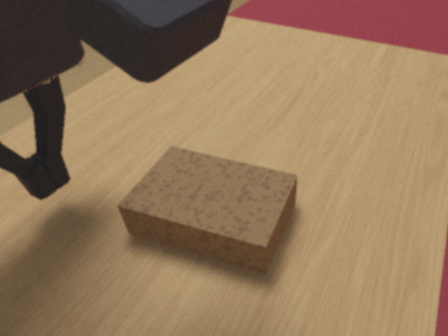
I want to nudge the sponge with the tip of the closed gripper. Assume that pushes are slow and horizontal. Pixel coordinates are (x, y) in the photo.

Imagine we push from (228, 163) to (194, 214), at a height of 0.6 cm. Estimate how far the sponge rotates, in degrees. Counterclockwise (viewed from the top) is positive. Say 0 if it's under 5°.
33
